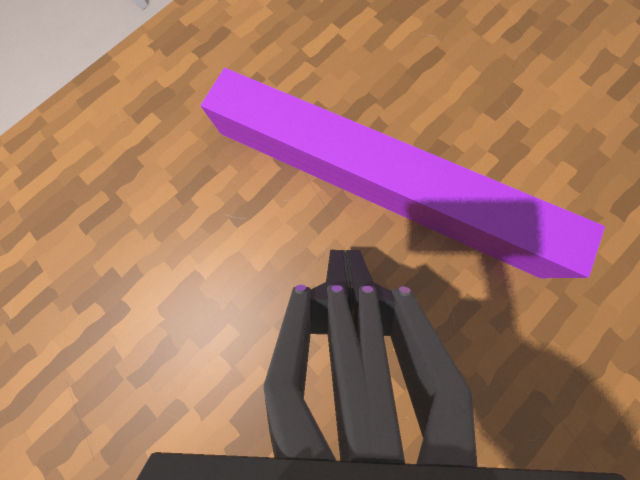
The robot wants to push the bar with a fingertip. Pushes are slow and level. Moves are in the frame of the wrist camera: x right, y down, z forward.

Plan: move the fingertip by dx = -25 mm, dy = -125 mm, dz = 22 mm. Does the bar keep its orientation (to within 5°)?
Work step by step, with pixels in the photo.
The push goes from (344, 263) to (305, 84).
In the photo, it goes mostly up.
The center of mass is at (381, 172). Projected to the push's height, it's at (385, 165).
The push's line passes left of the center of mass.
Pushing up, left of the center of mass, turns it clockwise.
Answer: No.

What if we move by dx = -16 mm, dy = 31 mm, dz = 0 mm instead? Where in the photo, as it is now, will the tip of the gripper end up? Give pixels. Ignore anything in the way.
(319, 314)
